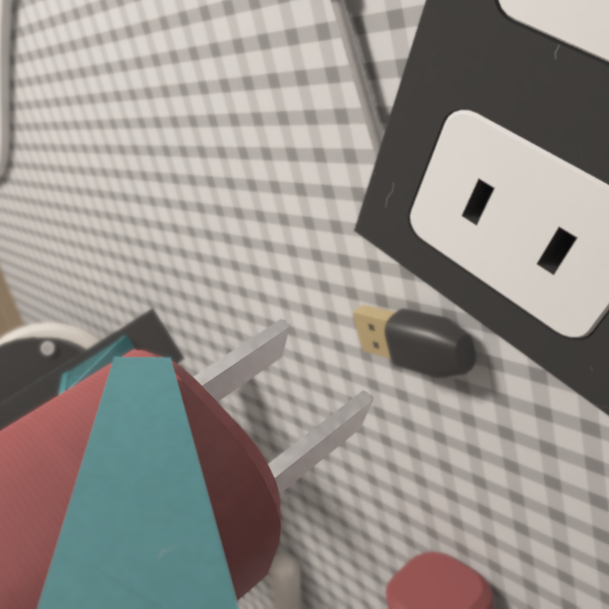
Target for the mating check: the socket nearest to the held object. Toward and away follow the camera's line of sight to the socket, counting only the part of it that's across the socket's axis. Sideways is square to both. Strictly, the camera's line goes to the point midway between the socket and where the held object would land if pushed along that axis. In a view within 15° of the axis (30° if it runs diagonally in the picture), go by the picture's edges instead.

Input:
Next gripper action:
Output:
It's lined up and straight, so push it straight in.

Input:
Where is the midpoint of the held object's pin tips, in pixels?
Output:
[322, 370]

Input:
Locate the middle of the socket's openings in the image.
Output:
[515, 226]

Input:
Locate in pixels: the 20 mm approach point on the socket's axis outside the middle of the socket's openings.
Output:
[429, 288]

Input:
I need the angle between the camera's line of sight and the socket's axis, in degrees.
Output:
40

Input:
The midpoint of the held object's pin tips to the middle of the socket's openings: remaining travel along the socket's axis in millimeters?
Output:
41 mm

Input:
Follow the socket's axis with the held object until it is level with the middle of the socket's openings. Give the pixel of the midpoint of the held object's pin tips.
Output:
[519, 226]

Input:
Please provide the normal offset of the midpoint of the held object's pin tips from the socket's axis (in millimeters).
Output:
1
